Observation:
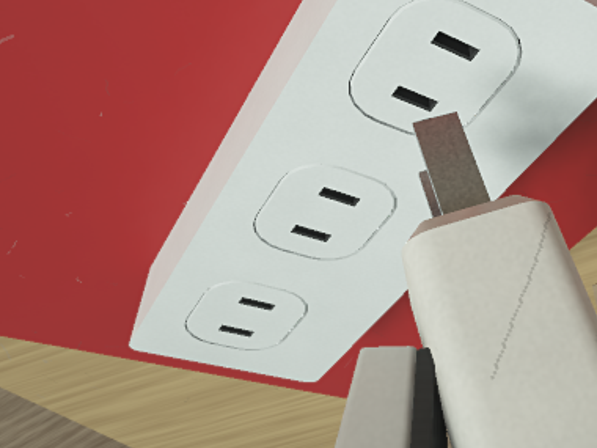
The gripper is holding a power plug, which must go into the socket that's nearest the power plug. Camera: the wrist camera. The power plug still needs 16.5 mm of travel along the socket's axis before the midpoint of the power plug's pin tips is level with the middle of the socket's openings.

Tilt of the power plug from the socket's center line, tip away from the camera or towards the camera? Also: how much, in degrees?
towards, 10°
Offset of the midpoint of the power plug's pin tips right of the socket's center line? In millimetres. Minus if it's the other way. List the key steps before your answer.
Tip at [436, 144], socket at [434, 73]
Gap along the axis ≈ 16.5 mm
Pushed straight in, it lands at [432, 70]
Its miss has a component of 2.2 px left
Scale that way ≈ 6.24 px/mm
Offset = 2.2 / 6.24 = 0.4 mm
=> -0.4
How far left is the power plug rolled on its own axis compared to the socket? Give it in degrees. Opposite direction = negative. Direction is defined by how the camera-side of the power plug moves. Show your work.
Across its tip, its midline runs from [415, 149] to [457, 138]
Matched to the socket, that would run from [418, 141] to [453, 146]
So it's rolled about 35° left
=> +35
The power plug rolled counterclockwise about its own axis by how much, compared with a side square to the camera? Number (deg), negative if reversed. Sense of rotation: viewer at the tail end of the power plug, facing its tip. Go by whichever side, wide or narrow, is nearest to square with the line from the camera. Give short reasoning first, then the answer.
Across its tip, its midline runs from [415, 149] to [457, 138]
Square to the camera, that would run from [415, 151] to [456, 137]
So it's rolled about 8° clockwise
=> -8
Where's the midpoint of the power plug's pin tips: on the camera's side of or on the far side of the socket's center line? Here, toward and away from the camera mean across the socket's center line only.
camera's side
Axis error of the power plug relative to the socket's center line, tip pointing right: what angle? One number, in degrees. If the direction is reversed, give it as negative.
-13
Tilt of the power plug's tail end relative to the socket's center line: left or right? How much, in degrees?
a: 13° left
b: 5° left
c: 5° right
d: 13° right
d
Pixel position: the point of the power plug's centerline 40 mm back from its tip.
[532, 418]
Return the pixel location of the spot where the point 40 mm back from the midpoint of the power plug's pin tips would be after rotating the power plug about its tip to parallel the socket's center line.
[451, 415]
